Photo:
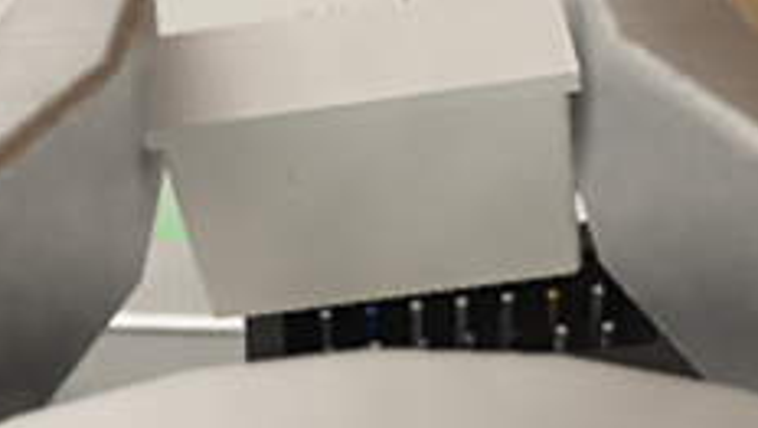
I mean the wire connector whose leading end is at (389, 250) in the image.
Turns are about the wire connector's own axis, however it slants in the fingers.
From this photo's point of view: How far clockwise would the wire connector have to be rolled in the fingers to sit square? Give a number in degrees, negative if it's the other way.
2
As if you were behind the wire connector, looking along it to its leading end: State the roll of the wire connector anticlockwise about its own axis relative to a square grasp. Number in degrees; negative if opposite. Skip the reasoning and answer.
2
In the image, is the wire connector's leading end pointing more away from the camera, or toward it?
Away
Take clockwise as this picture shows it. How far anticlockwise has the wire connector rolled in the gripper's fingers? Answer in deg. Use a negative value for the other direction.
2
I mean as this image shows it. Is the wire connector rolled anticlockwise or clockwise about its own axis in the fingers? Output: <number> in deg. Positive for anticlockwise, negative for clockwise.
2
